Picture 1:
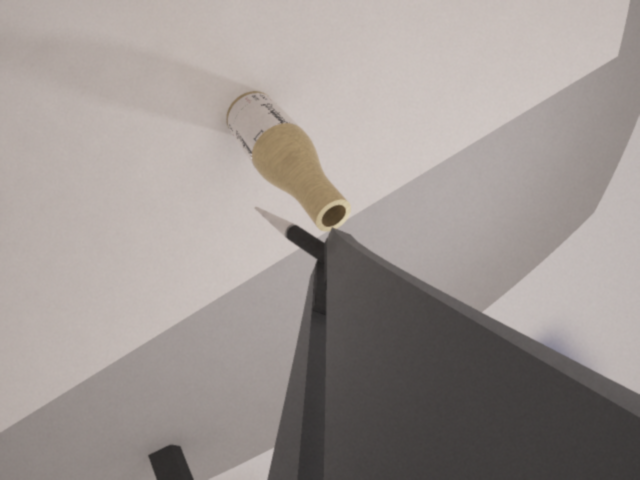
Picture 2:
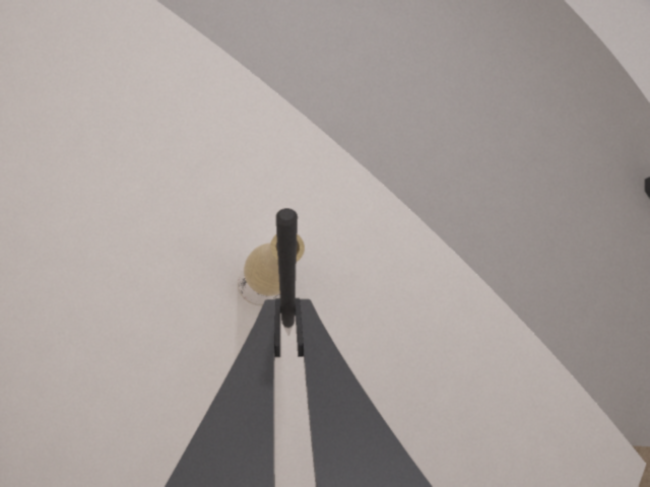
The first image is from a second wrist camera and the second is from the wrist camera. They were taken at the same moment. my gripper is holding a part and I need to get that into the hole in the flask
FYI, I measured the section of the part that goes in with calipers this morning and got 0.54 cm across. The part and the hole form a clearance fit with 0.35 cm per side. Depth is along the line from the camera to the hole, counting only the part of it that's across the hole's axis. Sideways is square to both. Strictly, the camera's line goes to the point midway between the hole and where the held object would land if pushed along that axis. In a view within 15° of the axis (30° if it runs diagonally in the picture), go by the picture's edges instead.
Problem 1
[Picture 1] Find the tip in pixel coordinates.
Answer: (255, 207)
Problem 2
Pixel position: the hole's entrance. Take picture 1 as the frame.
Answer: (333, 216)
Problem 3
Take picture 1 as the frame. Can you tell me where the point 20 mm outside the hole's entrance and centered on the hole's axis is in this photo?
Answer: (358, 246)
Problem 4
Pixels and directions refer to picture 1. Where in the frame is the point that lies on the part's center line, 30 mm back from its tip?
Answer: (320, 250)
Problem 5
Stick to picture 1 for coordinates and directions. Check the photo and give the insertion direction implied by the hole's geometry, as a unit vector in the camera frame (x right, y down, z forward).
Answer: [-0.48, -0.65, 0.58]
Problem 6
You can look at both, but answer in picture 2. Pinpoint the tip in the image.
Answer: (288, 334)
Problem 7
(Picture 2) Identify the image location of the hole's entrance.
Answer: (287, 246)
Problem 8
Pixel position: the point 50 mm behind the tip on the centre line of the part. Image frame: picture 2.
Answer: (287, 289)
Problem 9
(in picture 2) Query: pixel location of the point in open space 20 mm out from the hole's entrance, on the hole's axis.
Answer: (297, 235)
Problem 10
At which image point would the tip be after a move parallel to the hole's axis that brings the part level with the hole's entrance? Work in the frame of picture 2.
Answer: (285, 335)
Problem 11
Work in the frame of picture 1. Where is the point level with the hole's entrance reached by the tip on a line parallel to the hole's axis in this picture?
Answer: (249, 196)
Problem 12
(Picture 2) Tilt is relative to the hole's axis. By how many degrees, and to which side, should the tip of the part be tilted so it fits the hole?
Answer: 13° to the left
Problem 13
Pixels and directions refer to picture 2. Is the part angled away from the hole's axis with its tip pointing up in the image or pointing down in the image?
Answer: down
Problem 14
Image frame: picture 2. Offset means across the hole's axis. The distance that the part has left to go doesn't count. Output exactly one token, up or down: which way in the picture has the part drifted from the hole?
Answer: down
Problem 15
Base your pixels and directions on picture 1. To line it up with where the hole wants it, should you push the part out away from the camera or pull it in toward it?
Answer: Push out
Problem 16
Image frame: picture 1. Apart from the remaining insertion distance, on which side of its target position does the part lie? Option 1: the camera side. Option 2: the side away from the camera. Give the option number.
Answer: 1
